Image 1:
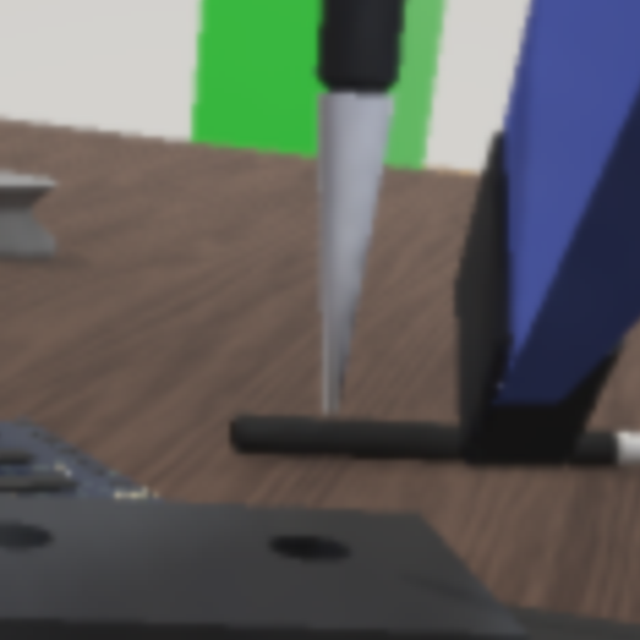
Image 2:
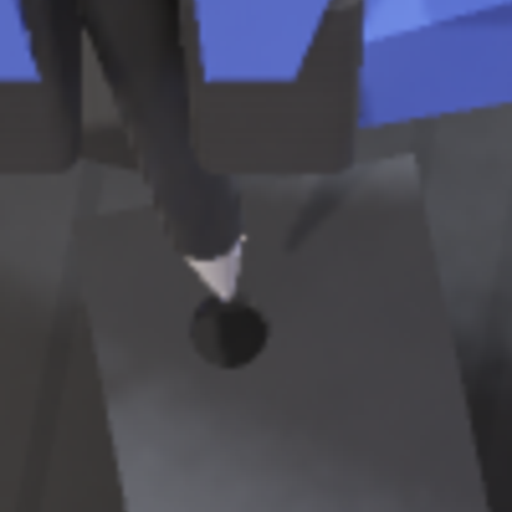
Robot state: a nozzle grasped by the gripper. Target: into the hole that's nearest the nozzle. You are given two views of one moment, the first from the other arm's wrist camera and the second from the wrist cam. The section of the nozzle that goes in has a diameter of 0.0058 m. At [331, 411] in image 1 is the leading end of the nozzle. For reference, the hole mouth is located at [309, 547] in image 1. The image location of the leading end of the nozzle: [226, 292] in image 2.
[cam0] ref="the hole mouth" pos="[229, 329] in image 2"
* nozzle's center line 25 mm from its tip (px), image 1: [358, 65]
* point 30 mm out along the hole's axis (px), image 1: [354, 156]
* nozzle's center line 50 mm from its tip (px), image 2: [172, 120]
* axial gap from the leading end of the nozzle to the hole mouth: 11.2 mm
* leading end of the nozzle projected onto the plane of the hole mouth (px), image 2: [230, 324]
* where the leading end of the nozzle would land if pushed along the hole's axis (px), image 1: [314, 548]

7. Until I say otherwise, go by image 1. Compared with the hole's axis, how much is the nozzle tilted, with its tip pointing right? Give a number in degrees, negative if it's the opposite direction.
2.2

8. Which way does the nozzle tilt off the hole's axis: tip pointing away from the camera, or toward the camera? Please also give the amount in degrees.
toward, 2.3°

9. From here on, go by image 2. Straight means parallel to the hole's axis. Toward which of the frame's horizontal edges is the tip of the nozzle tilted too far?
Toward the top edge

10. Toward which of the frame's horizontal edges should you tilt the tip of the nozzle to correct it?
Toward the bottom edge
